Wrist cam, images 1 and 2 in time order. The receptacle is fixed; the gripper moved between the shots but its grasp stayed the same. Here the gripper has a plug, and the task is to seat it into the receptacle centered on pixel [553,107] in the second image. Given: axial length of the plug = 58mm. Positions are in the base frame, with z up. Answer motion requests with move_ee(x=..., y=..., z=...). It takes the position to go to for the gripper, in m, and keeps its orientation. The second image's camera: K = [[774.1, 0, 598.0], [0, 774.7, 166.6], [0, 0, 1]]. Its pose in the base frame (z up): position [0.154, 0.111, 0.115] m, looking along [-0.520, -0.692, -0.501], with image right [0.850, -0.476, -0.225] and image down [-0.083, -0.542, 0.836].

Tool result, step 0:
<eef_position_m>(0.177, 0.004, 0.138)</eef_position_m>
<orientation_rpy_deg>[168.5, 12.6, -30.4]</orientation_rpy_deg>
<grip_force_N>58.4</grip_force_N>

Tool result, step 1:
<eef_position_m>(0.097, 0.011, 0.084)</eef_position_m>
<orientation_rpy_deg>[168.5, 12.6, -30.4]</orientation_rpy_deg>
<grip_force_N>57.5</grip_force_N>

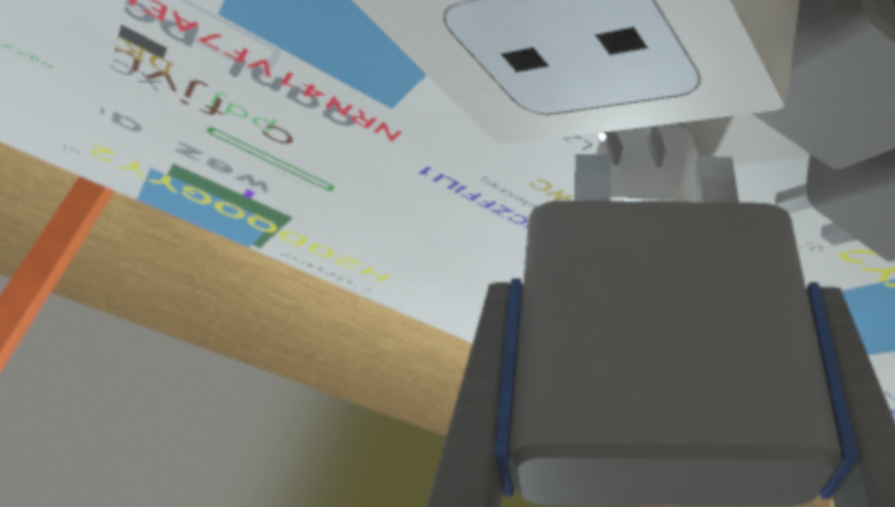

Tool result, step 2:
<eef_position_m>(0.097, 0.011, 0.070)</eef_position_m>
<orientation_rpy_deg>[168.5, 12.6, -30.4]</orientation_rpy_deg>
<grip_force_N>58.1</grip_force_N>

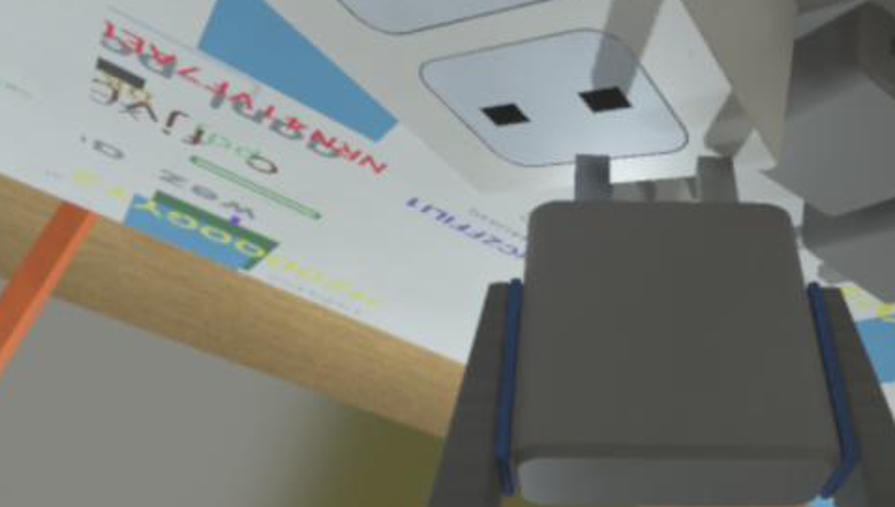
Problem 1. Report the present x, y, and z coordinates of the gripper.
(0.097, 0.011, 0.070)
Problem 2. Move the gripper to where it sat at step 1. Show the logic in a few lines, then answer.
Now at (0.097, 0.011, 0.070)
Move by (0.000, 0.000, 0.014)
x: 0.097 + 0.000 = 0.097
y: 0.011 + 0.000 = 0.011
z: 0.070 + 0.014 = 0.084
Answer: move_ee(x=0.097, y=0.011, z=0.084)
